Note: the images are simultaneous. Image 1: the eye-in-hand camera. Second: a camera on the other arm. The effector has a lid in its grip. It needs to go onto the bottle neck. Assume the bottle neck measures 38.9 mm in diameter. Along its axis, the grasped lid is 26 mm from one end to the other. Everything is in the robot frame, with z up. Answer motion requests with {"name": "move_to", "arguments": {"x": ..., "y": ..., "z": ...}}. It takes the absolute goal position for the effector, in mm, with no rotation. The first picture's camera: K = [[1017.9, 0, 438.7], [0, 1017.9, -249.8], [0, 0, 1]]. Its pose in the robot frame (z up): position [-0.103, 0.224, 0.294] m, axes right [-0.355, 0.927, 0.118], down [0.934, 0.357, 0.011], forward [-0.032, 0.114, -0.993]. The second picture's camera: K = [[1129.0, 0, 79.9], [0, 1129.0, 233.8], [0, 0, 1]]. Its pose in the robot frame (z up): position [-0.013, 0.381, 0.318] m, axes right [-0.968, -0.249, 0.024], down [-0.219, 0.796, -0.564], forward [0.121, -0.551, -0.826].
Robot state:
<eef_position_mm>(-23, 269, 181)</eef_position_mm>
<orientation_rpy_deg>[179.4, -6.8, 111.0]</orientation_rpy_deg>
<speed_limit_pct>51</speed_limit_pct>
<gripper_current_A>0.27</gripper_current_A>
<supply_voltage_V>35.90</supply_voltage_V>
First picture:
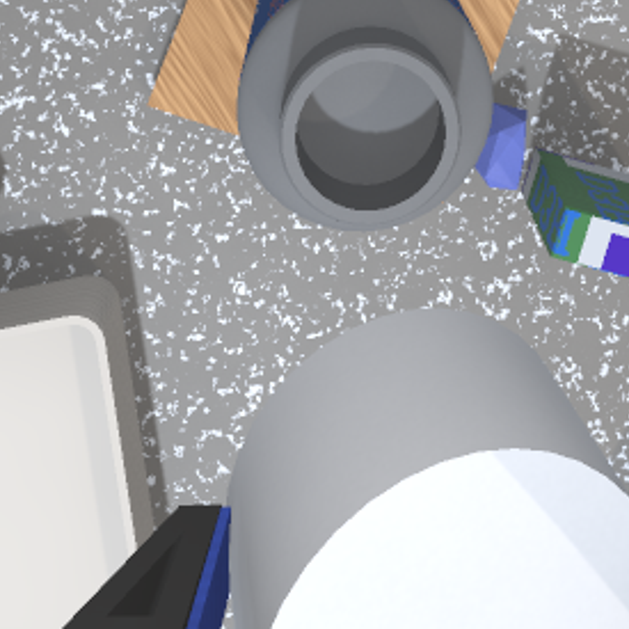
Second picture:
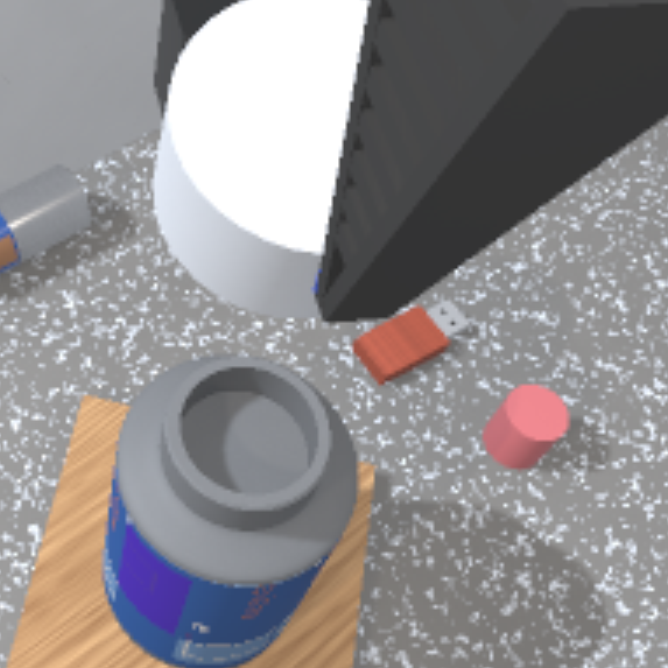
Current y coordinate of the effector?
269
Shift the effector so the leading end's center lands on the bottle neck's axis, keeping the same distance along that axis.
{"name": "move_to", "arguments": {"x": -30, "y": 267, "z": 181}}
